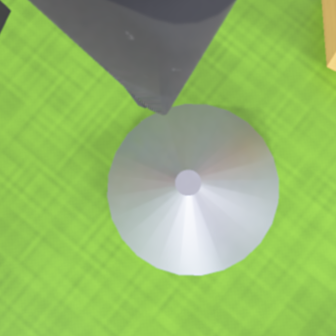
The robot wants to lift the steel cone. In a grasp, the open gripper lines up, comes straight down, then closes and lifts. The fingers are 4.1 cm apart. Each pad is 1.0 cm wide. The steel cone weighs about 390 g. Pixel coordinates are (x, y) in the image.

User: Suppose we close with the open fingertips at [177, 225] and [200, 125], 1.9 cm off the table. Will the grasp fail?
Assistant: Yes.
